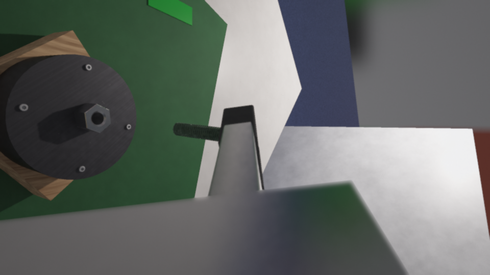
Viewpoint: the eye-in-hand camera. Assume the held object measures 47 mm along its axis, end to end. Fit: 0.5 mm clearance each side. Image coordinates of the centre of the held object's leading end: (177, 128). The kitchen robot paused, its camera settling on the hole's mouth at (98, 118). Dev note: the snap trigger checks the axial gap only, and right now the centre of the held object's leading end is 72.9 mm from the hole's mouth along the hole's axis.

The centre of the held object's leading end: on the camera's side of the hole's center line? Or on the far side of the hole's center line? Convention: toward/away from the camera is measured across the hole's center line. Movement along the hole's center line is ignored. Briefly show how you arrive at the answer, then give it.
Tip at (177, 128), hole at (98, 118)
Gap along the axis ≈ 72.9 mm
Pushed straight in, it lands at (100, 118)
Its miss has a component of 1.9 px away from the camera
Scale that way ≈ 1.35 px/mm
Offset = 1.9 / 1.35 = 1.4 mm
So: Far side
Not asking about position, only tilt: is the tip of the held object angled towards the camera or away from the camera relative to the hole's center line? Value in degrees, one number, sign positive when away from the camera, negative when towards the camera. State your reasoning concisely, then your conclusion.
If it were straight, the held object would be seen about 47° from end-on
It's seen about 47° from end-on
Its back end leans 47 - 47 = 0°
So: 0
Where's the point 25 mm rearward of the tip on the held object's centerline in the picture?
(212, 133)
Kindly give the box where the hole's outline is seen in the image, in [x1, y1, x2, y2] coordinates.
[92, 112, 104, 125]
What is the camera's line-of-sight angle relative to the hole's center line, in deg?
33 degrees
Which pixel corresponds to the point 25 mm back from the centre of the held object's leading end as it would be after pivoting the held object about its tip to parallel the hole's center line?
(212, 133)
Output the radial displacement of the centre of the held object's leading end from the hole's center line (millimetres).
1.4 mm
